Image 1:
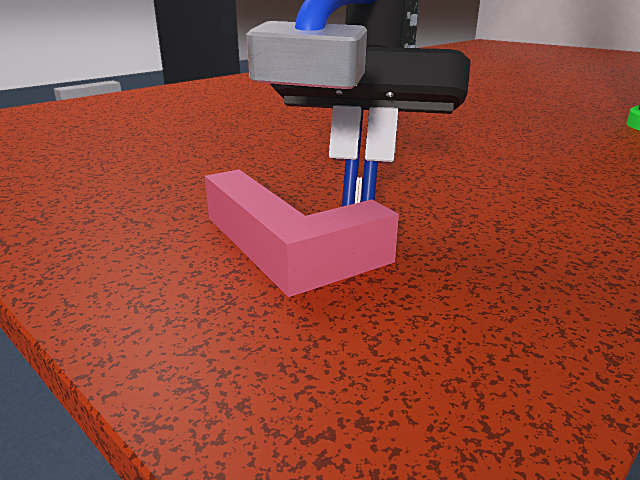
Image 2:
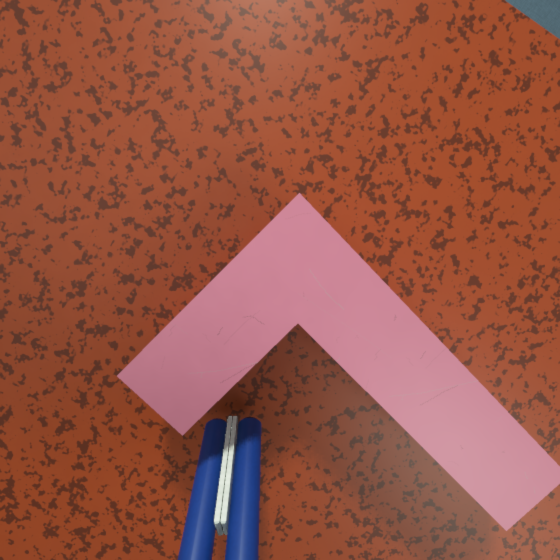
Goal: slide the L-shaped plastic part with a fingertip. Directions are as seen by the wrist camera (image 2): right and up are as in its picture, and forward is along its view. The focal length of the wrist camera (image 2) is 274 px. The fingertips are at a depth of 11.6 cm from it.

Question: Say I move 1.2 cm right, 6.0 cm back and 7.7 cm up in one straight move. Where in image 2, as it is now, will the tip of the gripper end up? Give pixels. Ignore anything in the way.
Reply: [244, 199]

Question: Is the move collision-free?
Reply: No

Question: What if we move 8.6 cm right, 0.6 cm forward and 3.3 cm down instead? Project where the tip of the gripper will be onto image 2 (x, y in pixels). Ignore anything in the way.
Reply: [429, 490]
